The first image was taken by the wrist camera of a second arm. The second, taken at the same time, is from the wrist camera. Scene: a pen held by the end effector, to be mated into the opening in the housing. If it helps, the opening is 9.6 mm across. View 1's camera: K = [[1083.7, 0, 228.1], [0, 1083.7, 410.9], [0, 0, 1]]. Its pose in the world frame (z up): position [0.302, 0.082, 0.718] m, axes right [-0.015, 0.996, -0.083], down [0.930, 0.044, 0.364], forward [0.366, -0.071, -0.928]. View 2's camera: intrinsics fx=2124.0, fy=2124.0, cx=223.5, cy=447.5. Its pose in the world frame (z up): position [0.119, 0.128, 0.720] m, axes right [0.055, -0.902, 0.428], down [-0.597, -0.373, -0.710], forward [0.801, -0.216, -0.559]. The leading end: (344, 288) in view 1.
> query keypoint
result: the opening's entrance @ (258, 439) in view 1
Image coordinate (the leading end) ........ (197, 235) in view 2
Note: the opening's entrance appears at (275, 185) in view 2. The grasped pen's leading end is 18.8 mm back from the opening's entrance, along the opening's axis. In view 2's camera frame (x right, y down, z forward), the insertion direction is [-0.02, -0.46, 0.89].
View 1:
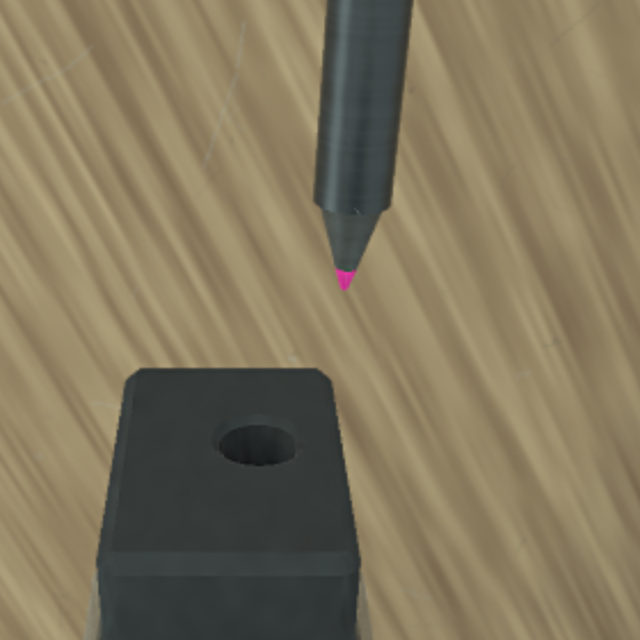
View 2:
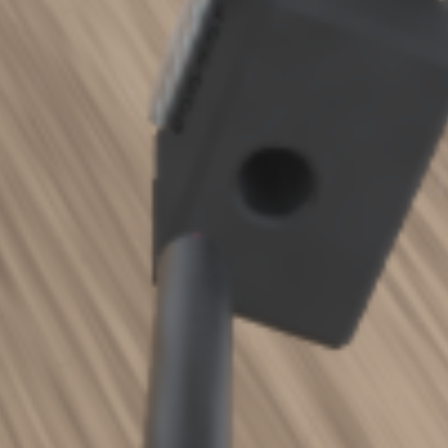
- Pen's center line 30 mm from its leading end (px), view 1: (368, 15)
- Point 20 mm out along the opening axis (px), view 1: (261, 289)
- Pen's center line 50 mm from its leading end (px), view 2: (188, 427)
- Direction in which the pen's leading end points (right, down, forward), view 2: [0.01, -0.46, 0.89]
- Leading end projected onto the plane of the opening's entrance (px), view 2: (195, 180)
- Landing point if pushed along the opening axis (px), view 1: (335, 426)

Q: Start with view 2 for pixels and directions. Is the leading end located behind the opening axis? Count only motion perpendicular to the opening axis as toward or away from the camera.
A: No

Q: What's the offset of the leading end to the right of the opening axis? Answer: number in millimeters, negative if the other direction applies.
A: -10

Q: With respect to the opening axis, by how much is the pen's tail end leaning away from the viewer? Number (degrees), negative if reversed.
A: 0

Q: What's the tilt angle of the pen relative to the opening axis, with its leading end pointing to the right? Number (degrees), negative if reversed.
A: 2
